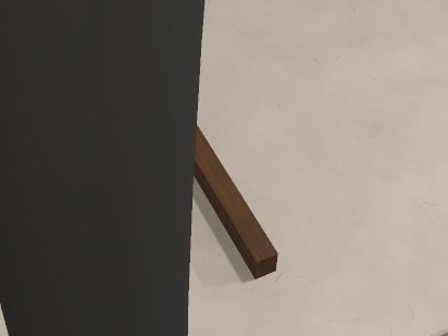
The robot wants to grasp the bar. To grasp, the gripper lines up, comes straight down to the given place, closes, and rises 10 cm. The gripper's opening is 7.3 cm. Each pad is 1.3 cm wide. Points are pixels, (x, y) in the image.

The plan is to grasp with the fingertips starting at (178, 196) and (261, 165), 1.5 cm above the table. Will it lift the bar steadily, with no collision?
Yes
